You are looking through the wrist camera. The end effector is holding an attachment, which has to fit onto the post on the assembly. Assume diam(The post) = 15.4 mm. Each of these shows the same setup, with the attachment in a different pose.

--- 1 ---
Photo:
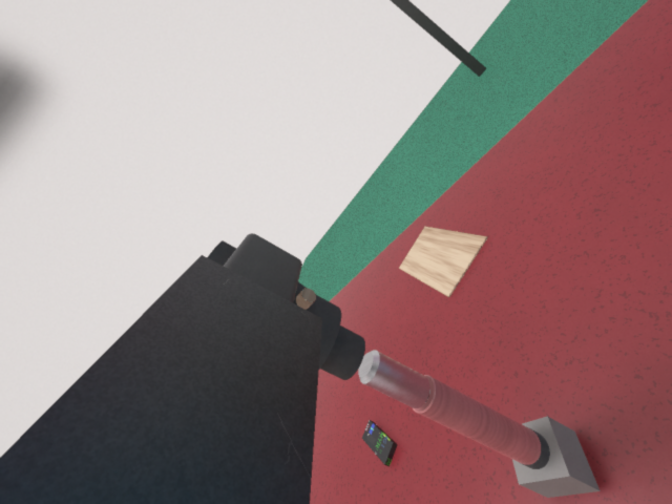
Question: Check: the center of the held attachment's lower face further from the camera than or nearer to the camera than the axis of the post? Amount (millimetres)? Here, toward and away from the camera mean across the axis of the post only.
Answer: 3.3 mm nearer
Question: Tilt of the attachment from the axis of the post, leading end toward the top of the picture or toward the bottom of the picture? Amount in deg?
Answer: 0.0°
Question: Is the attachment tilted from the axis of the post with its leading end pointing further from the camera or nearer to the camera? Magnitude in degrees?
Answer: 0.0°

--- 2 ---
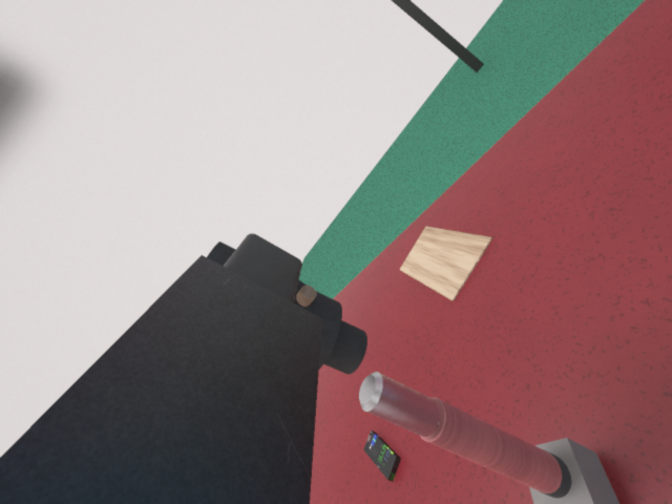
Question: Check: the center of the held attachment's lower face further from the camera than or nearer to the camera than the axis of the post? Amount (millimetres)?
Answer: 9.2 mm further
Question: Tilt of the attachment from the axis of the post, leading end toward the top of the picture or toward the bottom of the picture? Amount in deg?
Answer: 2.0° up
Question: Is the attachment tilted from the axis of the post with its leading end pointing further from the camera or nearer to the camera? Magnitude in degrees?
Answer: 0.1° further
